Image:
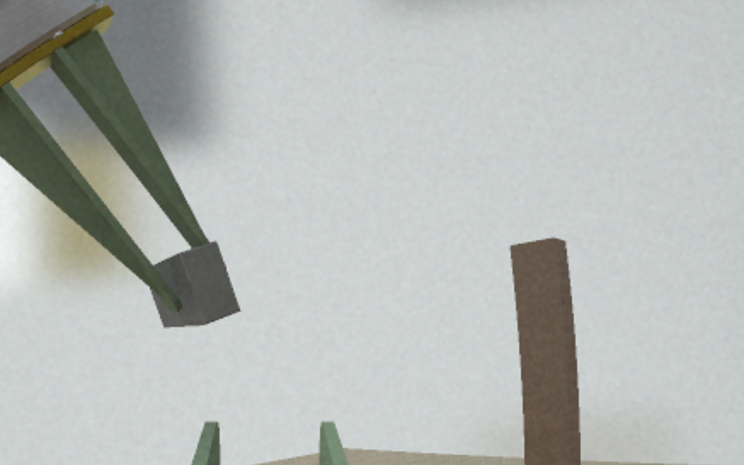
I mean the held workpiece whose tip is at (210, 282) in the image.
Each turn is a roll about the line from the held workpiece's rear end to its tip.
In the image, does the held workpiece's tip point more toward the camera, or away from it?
toward
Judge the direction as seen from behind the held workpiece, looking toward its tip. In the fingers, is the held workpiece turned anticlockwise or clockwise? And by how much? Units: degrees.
anticlockwise, 19.8°
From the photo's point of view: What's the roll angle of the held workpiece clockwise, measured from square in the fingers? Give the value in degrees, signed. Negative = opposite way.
19.8
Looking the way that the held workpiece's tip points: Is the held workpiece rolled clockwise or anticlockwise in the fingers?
anticlockwise
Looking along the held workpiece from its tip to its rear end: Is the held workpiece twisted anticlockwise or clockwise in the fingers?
clockwise
